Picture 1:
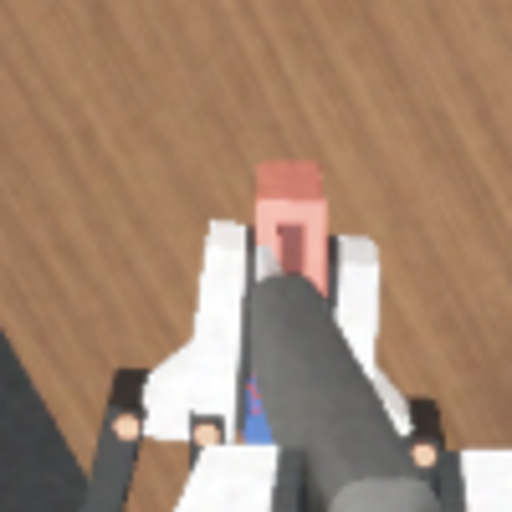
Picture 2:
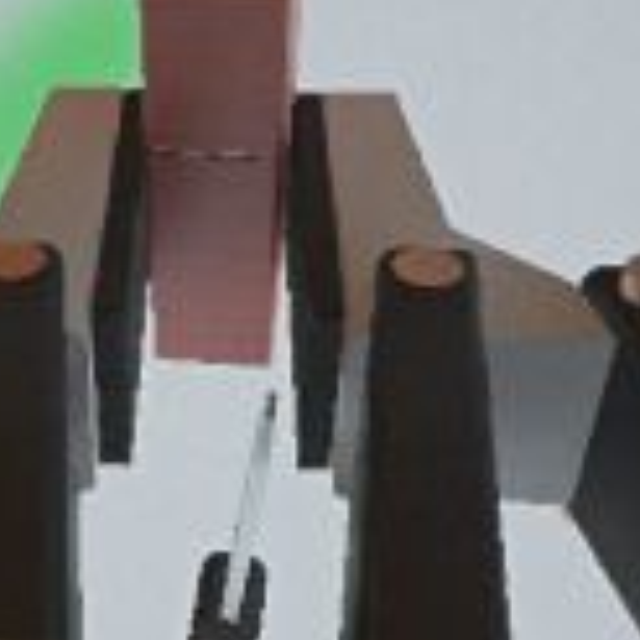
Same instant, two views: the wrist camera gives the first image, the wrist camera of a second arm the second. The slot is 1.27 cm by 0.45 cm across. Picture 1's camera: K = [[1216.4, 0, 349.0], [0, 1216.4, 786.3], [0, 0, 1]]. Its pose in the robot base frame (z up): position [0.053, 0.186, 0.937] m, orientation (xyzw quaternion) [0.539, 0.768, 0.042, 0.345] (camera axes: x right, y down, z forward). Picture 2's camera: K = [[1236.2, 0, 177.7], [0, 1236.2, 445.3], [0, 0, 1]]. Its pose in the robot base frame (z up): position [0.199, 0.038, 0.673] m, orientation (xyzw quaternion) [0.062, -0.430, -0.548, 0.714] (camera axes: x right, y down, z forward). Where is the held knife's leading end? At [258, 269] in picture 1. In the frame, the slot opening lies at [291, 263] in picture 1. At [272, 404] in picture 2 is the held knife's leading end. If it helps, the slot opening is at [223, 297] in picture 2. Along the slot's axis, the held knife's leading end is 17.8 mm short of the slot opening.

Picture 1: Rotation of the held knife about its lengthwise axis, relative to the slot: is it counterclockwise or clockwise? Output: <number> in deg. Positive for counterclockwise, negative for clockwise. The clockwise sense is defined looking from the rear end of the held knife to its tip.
-0.1

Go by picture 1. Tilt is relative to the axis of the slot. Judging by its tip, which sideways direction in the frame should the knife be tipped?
Right

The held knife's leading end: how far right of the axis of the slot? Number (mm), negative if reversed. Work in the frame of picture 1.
-5.2

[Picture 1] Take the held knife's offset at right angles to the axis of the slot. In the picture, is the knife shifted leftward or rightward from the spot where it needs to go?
It's shifted leftward.
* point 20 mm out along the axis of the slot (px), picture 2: [222, 434]
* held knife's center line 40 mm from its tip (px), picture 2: [229, 601]
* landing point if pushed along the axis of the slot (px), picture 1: [260, 243]
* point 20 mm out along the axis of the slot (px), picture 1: [292, 294]
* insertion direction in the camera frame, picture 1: [-0.05, -0.59, 0.81]
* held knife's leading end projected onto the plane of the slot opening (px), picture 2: [278, 280]
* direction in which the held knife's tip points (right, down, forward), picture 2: [0.09, -0.65, -0.75]

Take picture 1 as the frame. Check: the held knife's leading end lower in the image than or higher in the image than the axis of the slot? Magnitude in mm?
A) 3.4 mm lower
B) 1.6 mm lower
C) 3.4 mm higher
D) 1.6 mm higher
C

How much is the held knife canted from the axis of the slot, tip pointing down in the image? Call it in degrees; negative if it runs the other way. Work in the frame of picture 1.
1.1
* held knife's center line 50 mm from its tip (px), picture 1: [296, 359]

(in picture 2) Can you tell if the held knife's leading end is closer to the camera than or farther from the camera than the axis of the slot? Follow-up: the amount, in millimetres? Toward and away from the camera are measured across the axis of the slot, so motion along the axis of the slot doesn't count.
farther, 2.9 mm

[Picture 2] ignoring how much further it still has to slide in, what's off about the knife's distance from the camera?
it's too far
